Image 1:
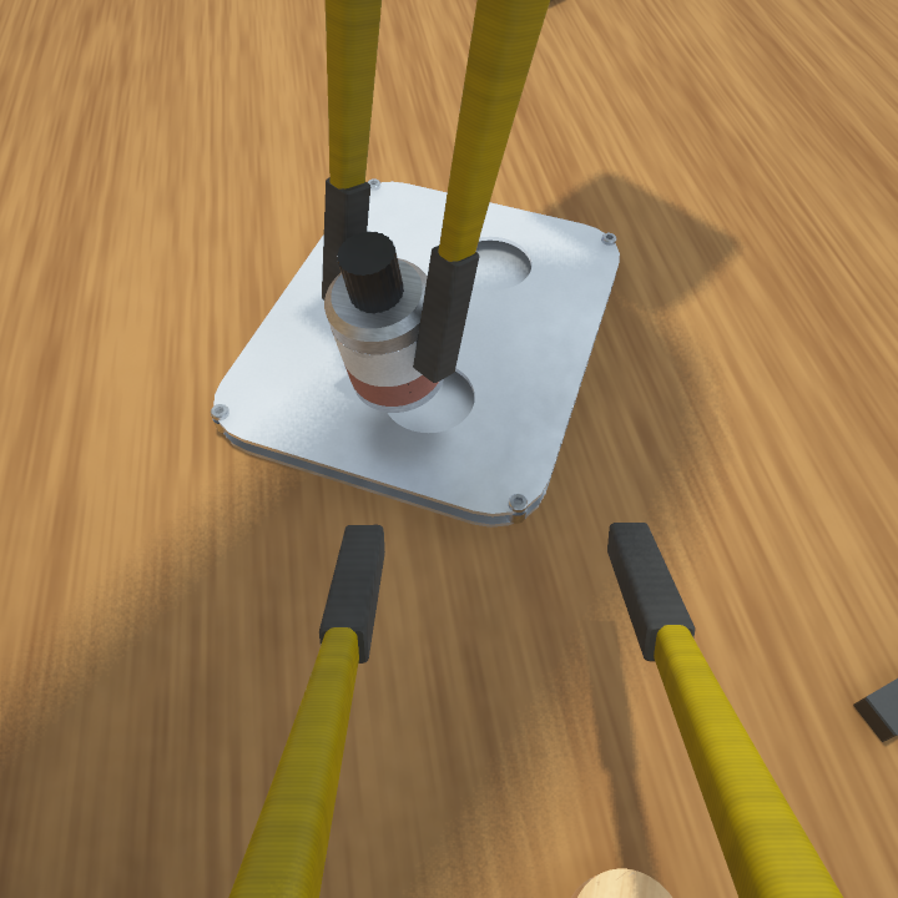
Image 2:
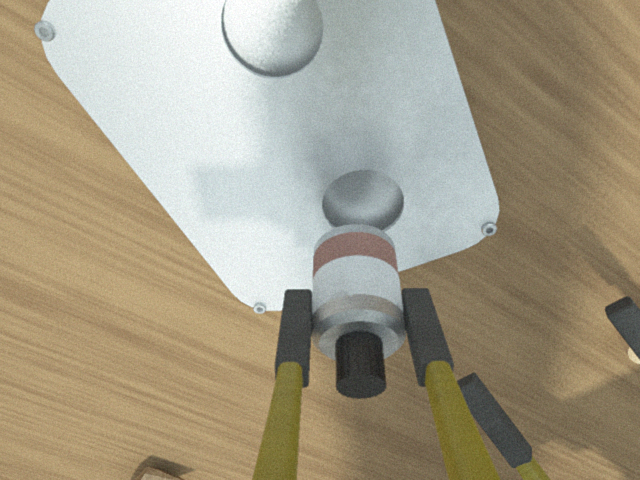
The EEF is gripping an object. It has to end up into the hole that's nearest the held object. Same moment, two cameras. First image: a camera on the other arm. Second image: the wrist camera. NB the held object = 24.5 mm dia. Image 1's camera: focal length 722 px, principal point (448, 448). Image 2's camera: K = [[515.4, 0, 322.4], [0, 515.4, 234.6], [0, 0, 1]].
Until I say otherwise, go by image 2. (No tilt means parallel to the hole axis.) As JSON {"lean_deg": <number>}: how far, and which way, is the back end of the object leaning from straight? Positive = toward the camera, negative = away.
{"lean_deg": -8.5}
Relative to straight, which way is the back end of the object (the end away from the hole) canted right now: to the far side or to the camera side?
Far side
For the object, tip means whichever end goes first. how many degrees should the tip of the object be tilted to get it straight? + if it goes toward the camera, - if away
-8.5°
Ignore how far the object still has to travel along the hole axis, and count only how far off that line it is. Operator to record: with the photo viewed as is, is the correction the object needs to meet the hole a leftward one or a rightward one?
Rightward
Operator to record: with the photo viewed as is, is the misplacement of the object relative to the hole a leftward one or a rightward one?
Leftward
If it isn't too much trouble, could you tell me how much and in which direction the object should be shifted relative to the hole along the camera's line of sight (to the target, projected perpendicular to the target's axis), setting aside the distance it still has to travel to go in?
7.2 mm toward the camera
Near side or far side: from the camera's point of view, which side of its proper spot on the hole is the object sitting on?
Far side
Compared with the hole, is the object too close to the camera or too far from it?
Too far
